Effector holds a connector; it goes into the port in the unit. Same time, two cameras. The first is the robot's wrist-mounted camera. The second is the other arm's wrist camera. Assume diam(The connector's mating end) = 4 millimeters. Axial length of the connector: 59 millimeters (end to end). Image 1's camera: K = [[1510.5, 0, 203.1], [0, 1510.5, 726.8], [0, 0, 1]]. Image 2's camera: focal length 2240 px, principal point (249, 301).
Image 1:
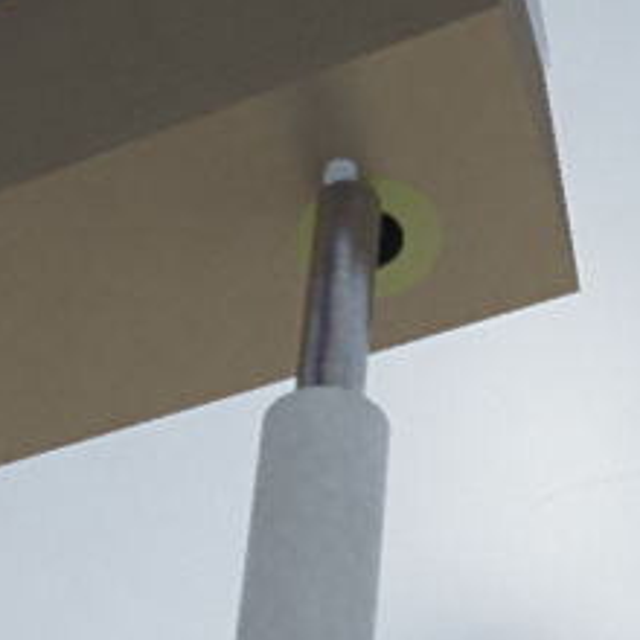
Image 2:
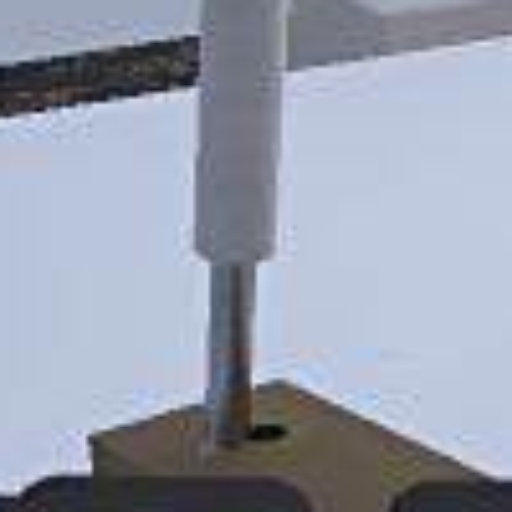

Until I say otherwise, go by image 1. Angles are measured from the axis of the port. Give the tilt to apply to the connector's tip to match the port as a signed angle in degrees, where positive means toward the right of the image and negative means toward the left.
-5°

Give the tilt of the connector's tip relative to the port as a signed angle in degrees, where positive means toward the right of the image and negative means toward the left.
+5°

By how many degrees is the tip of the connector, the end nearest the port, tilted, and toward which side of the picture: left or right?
5° to the right

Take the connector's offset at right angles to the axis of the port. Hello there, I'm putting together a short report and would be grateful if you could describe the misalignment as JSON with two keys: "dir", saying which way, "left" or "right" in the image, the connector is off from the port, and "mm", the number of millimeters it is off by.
{"dir": "left", "mm": 1.0}

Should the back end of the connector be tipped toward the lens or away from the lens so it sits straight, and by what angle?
Toward the lens, 7°

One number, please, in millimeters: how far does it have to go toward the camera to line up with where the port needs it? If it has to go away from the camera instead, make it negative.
-3.5 mm

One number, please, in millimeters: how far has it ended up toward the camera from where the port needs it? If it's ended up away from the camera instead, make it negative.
+3.5 mm
